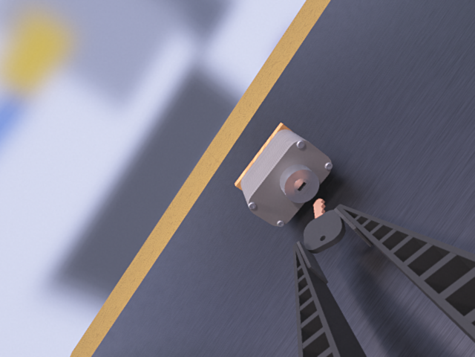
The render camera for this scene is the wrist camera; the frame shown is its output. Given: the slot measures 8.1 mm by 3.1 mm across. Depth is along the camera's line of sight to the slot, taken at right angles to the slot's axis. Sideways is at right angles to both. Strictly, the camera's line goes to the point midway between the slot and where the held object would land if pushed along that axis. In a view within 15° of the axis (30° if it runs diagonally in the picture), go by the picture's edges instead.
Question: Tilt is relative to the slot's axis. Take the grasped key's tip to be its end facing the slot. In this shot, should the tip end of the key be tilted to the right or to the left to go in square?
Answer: It should be tilted to the left.
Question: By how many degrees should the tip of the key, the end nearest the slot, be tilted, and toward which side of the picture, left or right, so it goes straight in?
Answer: 18.9° to the left
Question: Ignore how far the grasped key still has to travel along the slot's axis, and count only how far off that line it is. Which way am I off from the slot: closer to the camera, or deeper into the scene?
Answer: Deeper into the scene.
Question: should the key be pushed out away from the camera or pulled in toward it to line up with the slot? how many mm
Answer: pulled in toward the camera, 8.1 mm
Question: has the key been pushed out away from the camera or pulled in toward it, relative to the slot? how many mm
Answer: pushed out away from the camera, 8.1 mm
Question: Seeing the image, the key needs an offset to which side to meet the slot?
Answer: The left
